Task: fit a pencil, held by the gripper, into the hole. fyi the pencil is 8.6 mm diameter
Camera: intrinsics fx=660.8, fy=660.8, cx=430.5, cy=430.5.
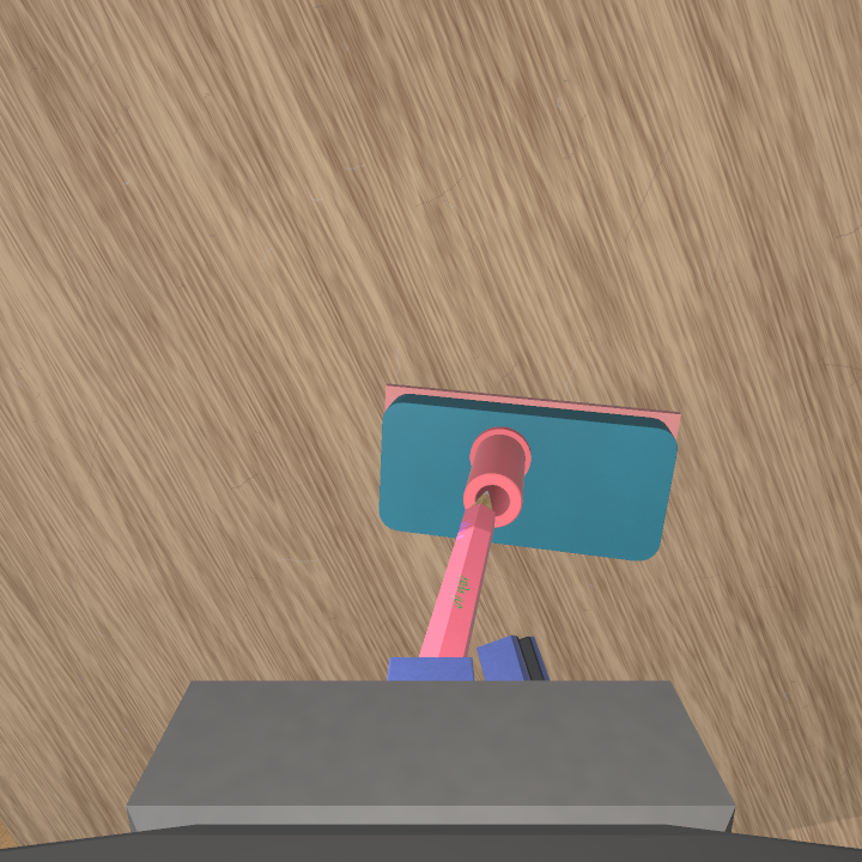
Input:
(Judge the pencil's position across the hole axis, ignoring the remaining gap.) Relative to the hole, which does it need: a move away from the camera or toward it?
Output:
away

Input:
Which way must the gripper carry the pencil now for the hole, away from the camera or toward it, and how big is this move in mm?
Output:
Away from the camera, 13 mm.

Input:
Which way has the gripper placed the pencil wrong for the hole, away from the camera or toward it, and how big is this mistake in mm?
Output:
Toward the camera, 13 mm.

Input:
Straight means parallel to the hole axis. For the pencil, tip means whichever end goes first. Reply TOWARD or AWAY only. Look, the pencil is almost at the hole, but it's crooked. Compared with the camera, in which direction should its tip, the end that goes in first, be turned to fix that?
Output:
AWAY
